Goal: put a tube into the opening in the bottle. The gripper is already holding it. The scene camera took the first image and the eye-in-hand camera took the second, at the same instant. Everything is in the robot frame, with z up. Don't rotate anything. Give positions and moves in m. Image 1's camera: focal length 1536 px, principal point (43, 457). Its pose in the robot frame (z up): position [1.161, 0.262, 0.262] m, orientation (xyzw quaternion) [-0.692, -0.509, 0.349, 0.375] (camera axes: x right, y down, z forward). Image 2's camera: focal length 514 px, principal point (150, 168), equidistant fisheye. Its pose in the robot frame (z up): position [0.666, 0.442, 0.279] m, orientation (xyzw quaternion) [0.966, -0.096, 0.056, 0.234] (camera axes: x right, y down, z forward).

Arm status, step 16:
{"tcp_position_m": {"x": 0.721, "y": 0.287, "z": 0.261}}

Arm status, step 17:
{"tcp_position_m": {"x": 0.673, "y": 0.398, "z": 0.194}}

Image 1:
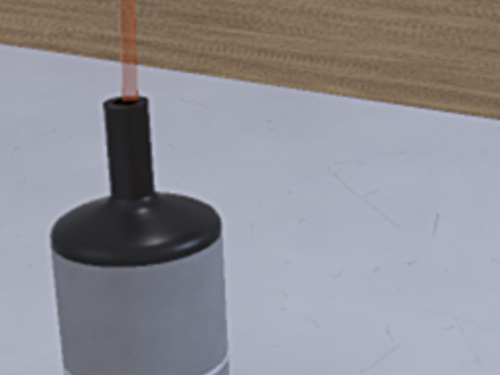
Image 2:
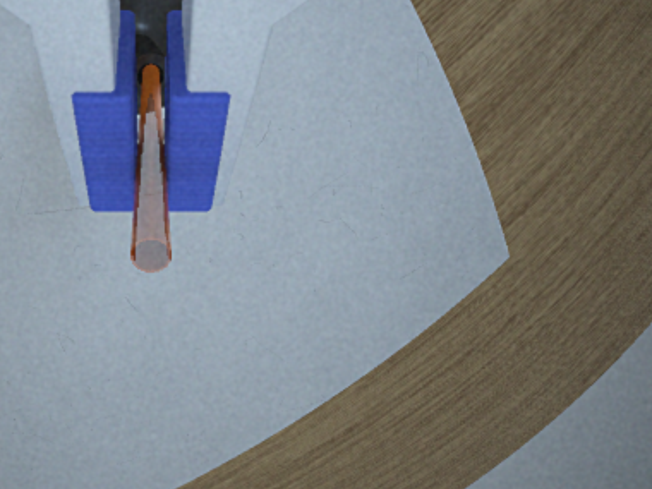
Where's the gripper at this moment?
{"x": 0.673, "y": 0.398, "z": 0.194}
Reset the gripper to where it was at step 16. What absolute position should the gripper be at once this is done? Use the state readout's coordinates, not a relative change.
{"x": 0.721, "y": 0.287, "z": 0.261}
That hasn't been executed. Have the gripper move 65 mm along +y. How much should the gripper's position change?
{"x": 0.000, "y": 0.065, "z": 0.000}
